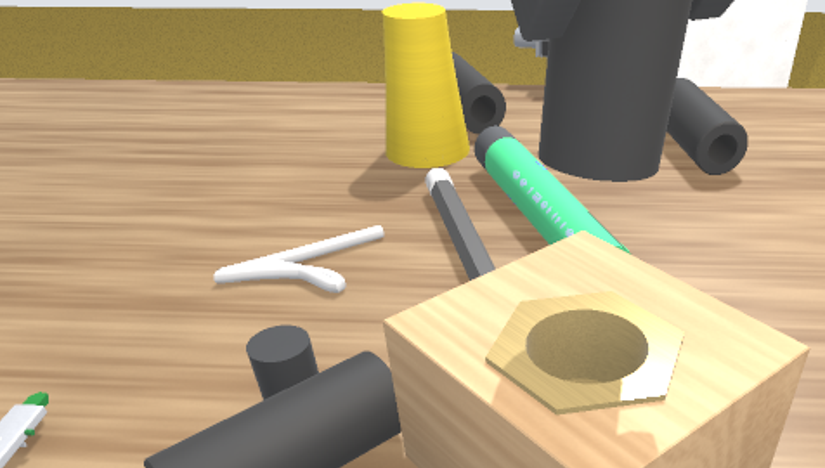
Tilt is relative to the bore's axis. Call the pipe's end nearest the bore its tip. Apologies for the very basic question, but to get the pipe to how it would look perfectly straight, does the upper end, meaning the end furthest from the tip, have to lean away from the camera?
No

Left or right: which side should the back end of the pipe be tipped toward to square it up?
Left

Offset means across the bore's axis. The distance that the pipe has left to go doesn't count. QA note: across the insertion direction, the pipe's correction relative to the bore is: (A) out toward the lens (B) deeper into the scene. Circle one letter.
A

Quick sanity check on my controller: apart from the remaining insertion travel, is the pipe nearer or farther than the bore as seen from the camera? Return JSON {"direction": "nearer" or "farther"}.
{"direction": "farther"}
